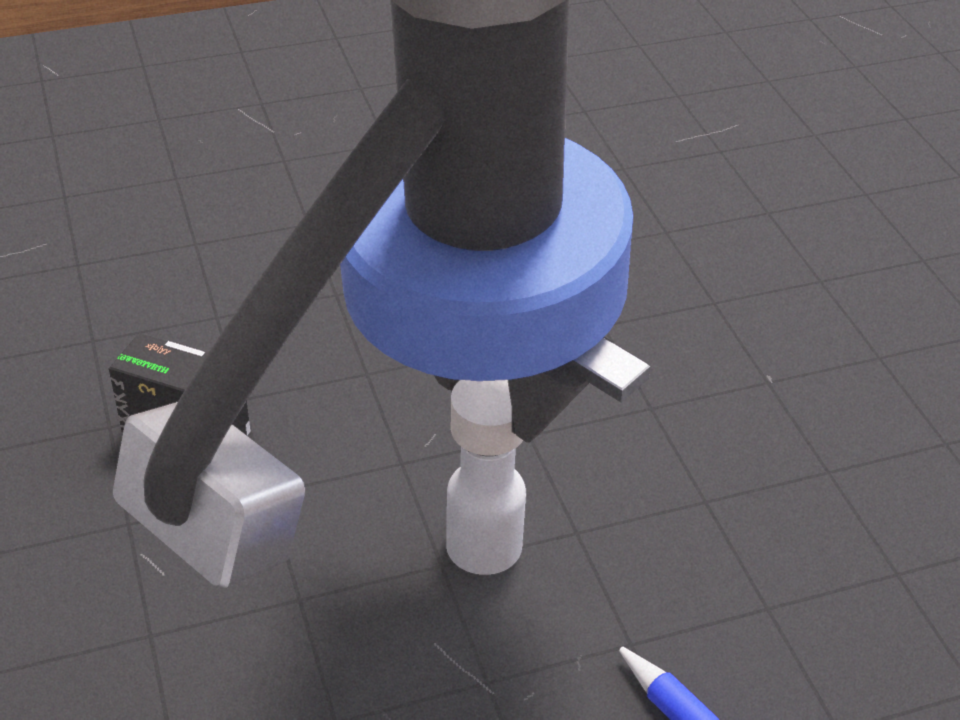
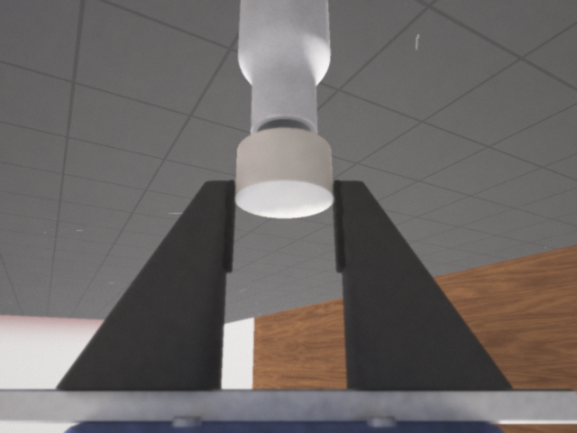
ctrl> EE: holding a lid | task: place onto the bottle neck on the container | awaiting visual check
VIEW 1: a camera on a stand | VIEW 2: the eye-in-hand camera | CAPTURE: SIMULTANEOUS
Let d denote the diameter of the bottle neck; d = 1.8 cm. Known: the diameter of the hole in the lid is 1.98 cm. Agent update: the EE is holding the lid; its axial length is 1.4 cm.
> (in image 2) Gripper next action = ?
It's lined up and straight, so guide it straight on.
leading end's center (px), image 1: (488, 428)
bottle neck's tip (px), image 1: (488, 440)
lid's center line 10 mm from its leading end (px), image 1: (489, 406)
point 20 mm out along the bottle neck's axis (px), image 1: (490, 396)
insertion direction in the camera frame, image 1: [-0.02, 0.73, 0.68]
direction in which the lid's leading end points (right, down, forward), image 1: [-0.02, 0.73, 0.68]
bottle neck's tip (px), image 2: (284, 134)
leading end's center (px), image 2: (284, 152)
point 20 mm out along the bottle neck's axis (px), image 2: (284, 203)
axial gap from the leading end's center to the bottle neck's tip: 5.6 mm
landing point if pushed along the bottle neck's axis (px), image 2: (284, 134)
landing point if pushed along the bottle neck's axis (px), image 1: (488, 440)

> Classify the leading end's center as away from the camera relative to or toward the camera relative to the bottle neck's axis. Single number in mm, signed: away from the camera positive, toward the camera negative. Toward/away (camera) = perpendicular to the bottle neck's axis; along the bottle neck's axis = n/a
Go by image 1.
-0.1

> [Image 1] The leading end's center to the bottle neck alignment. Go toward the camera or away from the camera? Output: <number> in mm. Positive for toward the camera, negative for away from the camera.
-0.1
